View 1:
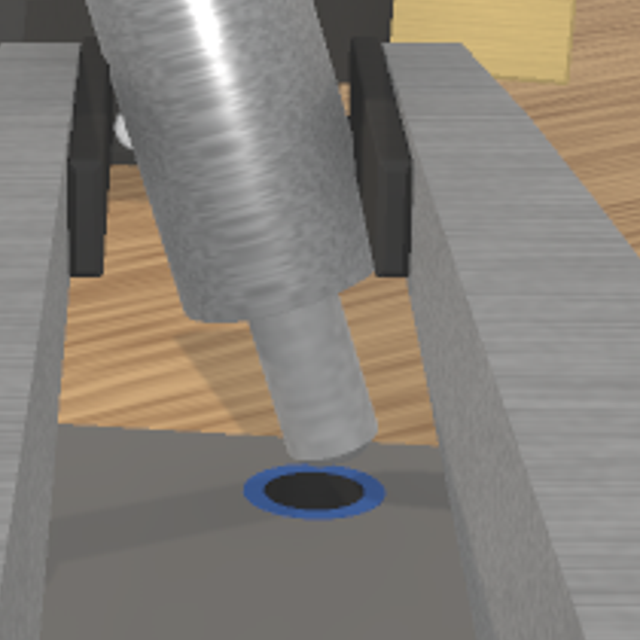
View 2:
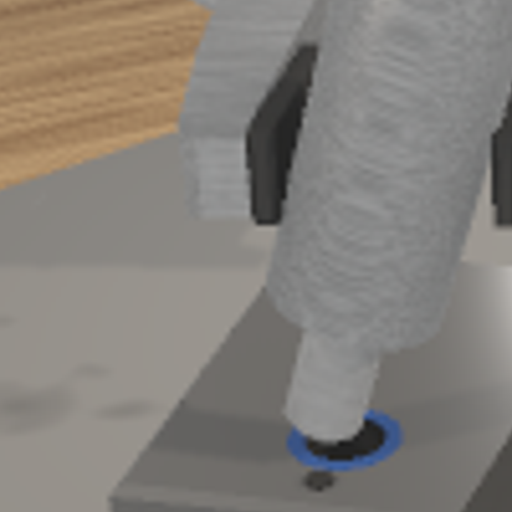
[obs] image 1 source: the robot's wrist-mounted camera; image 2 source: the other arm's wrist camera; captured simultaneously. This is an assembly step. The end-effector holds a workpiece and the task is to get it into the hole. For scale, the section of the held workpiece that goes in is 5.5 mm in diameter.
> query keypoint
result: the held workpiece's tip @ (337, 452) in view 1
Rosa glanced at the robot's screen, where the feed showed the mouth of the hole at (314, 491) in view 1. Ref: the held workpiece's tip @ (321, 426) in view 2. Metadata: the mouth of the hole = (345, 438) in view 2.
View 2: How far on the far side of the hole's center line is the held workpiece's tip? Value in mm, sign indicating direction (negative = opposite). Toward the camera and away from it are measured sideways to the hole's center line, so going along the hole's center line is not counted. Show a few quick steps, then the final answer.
View 2: tip at (321, 426), hole at (345, 438)
View 1: tip at (337, 452), hole at (314, 491)
Let g be the gap along the axis, d the offset away from view 2's camera, and s the offset to the right in view 2
s ≈ -1.6 mm
In view 2 it looks 1.0 mm out along the axis: 0.84 g + 0.54 d = 1.0
In view 1 it looks 2.3 mm out along the axis: 0.92 g - 0.37 d - 0.1 s = 2.3
Solving: g = 1.9 mm, d = -1.1 mm
=> -1.1

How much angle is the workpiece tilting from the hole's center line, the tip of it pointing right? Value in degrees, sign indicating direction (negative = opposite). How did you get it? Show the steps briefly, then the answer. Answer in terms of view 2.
Tip at (321, 426)
30 mm back along its center line: (421, 50)
If it were straight, that would be at (283, 25)
The difference has a component of 134.9 px right
At about 16.0 px/mm, that's 134.9 / 16.0 = 8.4 mm
Its tail end leans asin(8.4 / 30) = 16° that way, so its tip points left
=> -16

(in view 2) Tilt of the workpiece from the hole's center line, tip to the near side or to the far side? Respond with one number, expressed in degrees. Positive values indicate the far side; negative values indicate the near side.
4

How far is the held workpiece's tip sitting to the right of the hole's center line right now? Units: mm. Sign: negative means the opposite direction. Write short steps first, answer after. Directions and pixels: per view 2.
Tip at (321, 426), hole at (345, 438)
Gap along the axis ≈ 1.9 mm
Pushed straight in, it lands at (323, 448)
Its miss has a component of 23.0 px left
Scale that way ≈ 14.11 px/mm
Offset = 23.0 / 14.11 = 1.6 mm
=> -1.6
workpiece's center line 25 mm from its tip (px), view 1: (215, 52)
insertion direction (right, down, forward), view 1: [0.00, 0.98, 0.22]
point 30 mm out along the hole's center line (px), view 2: (311, 47)
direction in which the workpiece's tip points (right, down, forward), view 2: [-0.32, 0.80, 0.51]
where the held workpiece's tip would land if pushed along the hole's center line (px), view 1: (336, 482)
